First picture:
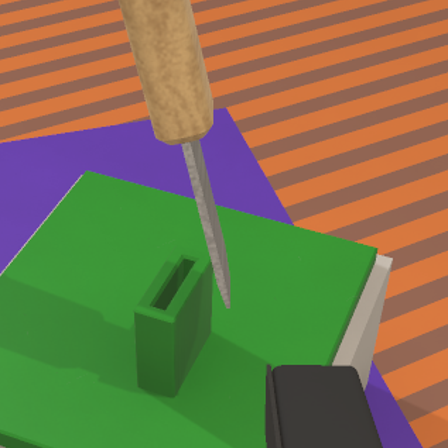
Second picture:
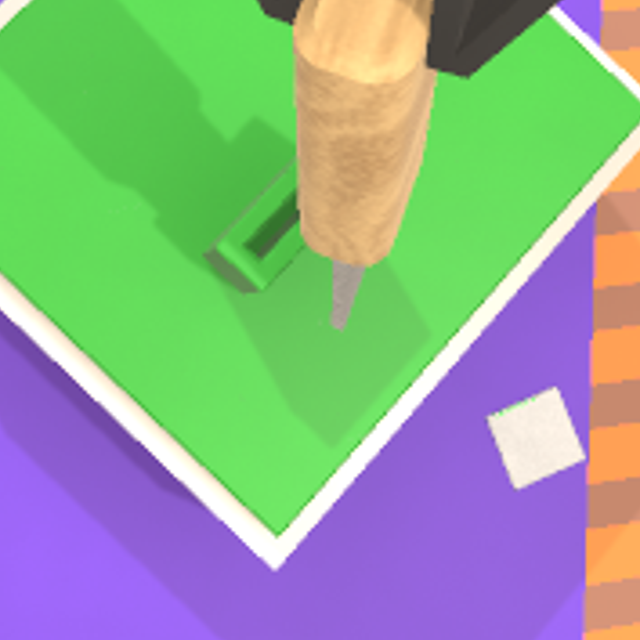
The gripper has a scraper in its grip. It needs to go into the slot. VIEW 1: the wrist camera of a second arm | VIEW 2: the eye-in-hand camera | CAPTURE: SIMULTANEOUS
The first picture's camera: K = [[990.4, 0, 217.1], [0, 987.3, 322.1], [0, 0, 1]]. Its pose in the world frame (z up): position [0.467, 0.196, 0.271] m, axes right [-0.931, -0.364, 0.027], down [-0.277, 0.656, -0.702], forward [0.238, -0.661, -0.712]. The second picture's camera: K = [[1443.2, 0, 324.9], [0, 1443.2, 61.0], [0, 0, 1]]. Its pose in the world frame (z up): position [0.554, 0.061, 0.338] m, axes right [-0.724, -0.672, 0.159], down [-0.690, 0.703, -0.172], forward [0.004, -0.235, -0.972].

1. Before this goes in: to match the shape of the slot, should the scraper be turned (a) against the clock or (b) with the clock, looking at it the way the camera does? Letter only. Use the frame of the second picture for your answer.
b

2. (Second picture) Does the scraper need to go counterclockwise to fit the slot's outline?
No

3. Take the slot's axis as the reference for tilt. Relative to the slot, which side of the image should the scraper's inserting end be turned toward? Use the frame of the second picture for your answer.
Left

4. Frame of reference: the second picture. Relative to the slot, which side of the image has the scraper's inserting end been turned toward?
Right

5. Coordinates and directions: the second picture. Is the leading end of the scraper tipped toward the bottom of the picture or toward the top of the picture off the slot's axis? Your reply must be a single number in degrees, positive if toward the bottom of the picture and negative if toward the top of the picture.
16

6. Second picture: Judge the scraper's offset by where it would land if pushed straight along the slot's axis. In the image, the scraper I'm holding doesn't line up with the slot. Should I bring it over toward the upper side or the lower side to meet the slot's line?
upper

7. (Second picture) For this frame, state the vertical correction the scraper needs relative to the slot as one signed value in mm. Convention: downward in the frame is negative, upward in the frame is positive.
+13.2 mm
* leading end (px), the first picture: [228, 292]
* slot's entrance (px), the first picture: [174, 281]
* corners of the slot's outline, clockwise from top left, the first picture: [183, 256], [195, 259], [165, 308], [152, 304]
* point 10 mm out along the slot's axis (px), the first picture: [174, 252]
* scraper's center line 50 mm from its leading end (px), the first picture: [181, 104]
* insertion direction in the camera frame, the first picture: [-0.03, 0.70, 0.71]
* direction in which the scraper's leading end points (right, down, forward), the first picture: [0.21, 0.81, 0.54]
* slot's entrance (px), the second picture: [294, 210]
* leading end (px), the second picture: [354, 289]
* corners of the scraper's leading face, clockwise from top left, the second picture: [366, 248], [371, 250], [343, 330], [337, 329]
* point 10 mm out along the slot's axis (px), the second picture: [303, 205]
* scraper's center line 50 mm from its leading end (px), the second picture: [363, 177]
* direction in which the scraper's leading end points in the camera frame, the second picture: [0.00, 0.44, 0.90]
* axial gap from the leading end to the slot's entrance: 4.9 mm
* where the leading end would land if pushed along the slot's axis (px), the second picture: [349, 289]
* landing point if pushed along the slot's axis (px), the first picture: [227, 306]
